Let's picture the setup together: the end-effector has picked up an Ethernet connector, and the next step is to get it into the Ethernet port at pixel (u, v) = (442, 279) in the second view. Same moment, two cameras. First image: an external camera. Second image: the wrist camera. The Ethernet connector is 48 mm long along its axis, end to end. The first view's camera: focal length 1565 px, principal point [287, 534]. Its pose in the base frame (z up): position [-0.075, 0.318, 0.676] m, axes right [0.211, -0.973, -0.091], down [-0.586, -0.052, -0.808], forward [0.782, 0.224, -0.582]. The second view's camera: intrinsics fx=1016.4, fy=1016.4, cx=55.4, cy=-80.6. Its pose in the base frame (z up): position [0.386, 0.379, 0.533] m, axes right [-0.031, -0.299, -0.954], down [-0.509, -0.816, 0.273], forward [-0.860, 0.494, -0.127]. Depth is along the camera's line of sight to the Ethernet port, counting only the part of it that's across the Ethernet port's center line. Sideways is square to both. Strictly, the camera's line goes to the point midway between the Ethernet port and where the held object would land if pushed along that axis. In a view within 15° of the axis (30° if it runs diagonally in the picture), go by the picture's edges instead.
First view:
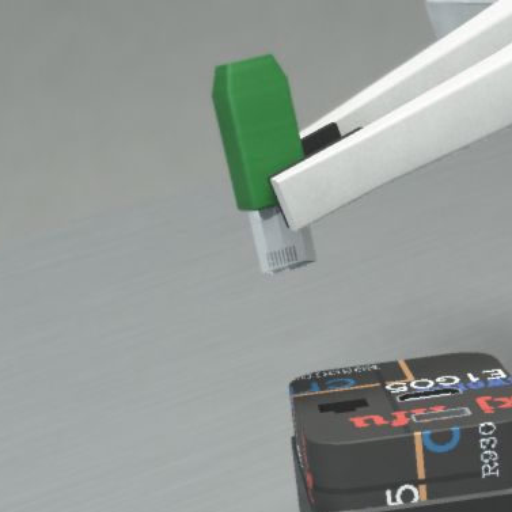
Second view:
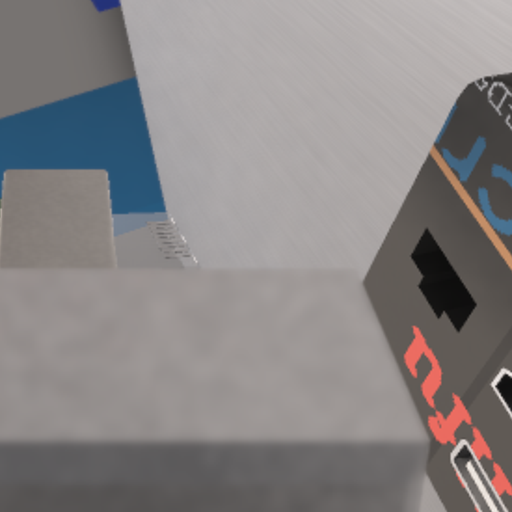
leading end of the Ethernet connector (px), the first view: [289, 266]
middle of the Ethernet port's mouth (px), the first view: [343, 405]
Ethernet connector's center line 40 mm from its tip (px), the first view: [251, 94]
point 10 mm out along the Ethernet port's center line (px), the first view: [338, 365]
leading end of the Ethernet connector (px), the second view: [180, 260]
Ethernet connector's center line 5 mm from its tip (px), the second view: [144, 261]
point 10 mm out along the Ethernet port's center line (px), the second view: [377, 293]
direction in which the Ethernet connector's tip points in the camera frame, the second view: [0.97, 0.04, 0.26]
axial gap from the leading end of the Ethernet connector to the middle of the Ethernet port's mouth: 34.9 mm
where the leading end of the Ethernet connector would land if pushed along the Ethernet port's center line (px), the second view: [411, 215]
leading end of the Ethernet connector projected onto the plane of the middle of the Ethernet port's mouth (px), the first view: [305, 408]
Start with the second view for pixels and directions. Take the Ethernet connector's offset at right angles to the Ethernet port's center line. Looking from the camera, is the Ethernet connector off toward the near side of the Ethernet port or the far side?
Far side
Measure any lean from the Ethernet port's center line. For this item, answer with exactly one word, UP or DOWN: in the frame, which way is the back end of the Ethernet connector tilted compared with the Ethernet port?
UP
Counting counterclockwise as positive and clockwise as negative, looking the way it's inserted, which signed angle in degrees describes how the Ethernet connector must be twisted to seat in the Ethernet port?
-20°
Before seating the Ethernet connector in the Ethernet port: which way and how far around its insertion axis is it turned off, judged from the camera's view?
counterclockwise 20°
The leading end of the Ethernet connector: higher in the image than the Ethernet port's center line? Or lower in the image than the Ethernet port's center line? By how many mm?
higher, 8.8 mm
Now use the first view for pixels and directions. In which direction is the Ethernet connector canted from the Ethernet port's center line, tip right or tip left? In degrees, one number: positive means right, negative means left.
6
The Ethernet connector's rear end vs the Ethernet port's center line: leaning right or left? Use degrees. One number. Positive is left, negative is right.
6
